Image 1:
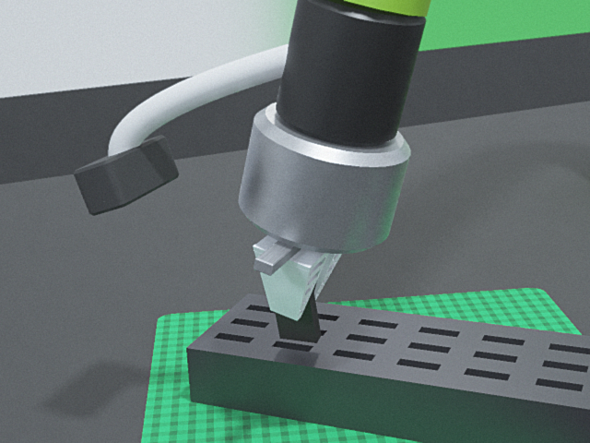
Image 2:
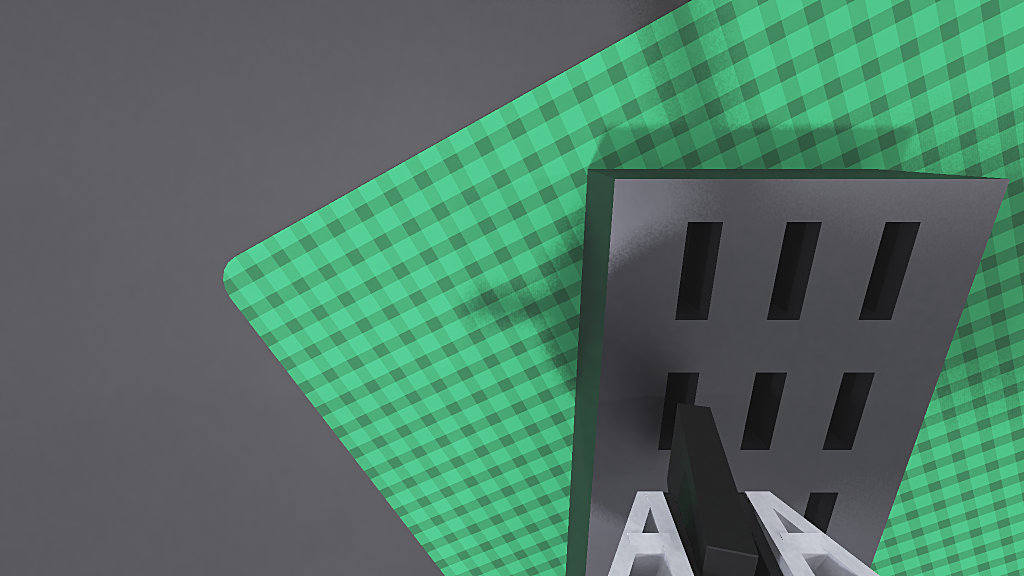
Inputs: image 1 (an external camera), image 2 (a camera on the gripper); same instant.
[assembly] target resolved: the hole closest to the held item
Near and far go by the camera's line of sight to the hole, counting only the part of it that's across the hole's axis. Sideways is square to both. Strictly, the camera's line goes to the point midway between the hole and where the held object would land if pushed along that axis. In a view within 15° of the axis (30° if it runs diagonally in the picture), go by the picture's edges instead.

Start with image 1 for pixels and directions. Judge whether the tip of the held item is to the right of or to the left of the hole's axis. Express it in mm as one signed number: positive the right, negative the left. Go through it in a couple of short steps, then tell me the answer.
Tip at x=300, y=337, hole at x=292, y=346
Gap along the axis ≈ 5.6 mm
Pushed straight in, it lands at x=301, y=346
Its miss has a component of 8.5 px to the right
Scale that way ≈ 1.89 px/mm
Offset = 8.5 / 1.89 = 4.5 mm
Answer: 4.5
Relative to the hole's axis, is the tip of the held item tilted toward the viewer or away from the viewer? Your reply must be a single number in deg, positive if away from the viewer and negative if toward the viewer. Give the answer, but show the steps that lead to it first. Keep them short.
If it were straight, the held item would be seen about 65° from end-on
It's seen about 52° from end-on
Its rear end leans 65 - 52 = 13° toward the viewer, so its tip points away from the viewer
Answer: 13
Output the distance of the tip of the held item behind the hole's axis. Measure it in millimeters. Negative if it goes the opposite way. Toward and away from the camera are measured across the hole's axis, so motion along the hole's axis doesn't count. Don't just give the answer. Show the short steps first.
Image 1: tip at x=300, y=337, hole at x=292, y=346
Image 2: tip at x=687, y=444, hole at x=678, y=412
Let g be the gap along the axis, d the offset away from image 1's camera, and s the offset to the right in image 1
s ≈ 4.5 mm
In image 1 it looks 4.5 mm out along the axis: 0.9 g + 0.44 d = 4.5
In image 2 it looks -2.0 mm across the axis (right is positive): 0.99 d - 0.16 s = -2.0
Solving: g = 5.6 mm, d = -1.3 mm
Answer: -1.3
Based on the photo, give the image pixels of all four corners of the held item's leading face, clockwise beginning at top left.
x=284, y=331, x=321, y=335, x=317, y=343, x=280, y=338
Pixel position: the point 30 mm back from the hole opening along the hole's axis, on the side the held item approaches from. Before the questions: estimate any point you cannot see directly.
x=289, y=294
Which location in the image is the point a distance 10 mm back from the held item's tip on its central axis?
x=297, y=322
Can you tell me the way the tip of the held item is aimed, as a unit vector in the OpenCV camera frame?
[0.15, 0.85, 0.51]
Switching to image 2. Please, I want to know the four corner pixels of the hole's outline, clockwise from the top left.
x=668, y=372, x=699, y=372, x=687, y=450, x=658, y=450
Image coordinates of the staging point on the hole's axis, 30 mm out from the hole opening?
x=741, y=516
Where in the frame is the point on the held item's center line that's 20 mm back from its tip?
x=701, y=513
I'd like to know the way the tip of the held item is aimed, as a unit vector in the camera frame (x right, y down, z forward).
[0.24, -0.30, 0.92]
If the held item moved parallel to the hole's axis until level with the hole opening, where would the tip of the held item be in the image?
x=678, y=429
